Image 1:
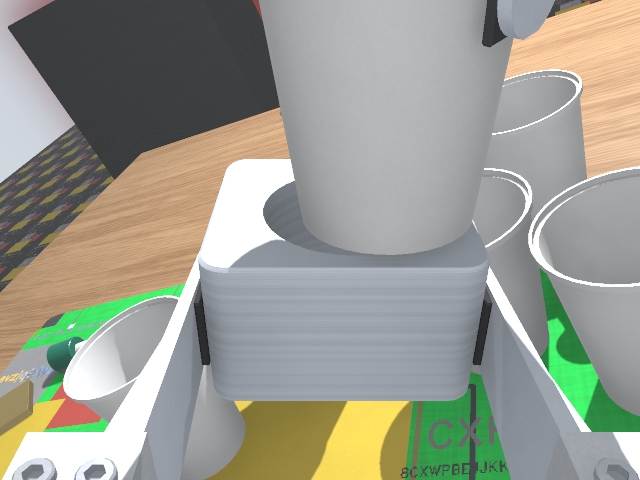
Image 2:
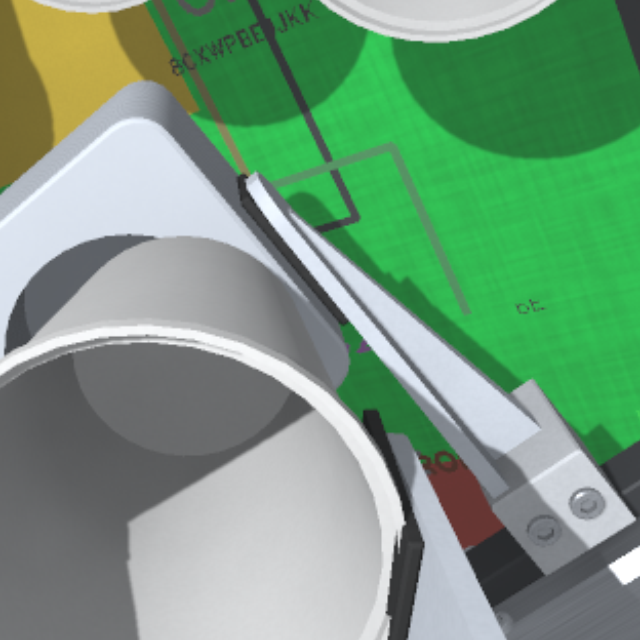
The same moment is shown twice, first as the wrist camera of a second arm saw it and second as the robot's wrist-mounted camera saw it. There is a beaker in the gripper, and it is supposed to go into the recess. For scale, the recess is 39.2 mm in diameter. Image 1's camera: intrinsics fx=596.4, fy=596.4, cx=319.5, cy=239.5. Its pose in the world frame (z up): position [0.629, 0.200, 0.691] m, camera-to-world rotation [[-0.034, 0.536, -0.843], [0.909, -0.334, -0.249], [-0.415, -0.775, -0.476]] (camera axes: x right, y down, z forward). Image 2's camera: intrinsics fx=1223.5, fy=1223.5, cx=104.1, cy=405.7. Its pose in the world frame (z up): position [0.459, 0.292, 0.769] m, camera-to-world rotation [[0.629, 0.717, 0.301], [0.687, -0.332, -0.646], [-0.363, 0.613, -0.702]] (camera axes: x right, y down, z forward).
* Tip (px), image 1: [386, 212]
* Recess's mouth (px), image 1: [350, 208]
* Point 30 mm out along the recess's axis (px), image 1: [354, 74]
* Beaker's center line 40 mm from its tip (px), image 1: [388, 17]
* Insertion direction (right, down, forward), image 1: [0.00, 0.86, 0.51]
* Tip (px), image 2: [184, 351]
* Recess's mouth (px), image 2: [130, 357]
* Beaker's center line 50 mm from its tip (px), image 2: [158, 506]
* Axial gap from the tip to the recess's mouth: 0.12 cm
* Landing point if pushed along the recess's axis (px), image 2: [184, 348]
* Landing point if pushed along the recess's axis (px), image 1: [385, 217]
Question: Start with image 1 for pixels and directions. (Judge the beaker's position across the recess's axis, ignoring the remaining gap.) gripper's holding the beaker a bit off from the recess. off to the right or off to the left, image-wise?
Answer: to the right
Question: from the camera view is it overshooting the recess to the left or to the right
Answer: to the right
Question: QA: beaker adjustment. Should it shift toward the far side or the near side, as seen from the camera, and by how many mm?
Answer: Far side, 3.5 mm
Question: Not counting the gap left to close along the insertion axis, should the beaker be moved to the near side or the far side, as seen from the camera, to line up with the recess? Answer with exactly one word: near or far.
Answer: far
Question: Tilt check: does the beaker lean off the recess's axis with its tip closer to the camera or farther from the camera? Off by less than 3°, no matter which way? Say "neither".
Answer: neither
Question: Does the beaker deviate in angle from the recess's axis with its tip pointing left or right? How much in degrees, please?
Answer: Right, 3°
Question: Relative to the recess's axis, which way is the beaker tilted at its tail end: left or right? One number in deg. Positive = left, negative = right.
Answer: 3
